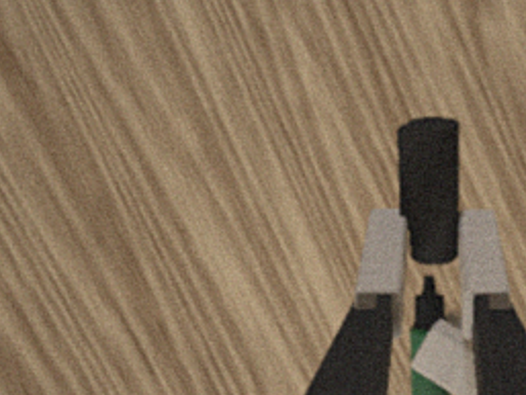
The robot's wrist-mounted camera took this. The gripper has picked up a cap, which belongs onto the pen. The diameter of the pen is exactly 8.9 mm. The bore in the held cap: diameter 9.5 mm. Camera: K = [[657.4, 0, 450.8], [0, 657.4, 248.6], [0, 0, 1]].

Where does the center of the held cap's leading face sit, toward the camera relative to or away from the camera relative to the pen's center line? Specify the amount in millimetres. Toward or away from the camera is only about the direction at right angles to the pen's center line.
Can't tell exactly from this view: probably between 4.0 mm toward and 8.0 mm away. A closer look or another angle would help.
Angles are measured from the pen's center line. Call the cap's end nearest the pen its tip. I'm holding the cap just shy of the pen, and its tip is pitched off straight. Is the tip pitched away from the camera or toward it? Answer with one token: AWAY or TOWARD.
AWAY
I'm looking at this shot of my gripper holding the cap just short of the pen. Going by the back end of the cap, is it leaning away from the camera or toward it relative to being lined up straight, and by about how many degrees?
Toward the camera, 16°
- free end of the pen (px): (429, 276)
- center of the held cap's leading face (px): (434, 255)
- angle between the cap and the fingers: 94°
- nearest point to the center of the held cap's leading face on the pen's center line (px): (428, 255)
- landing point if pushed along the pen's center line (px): (434, 276)
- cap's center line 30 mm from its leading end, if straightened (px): (432, 141)
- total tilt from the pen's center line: 16°
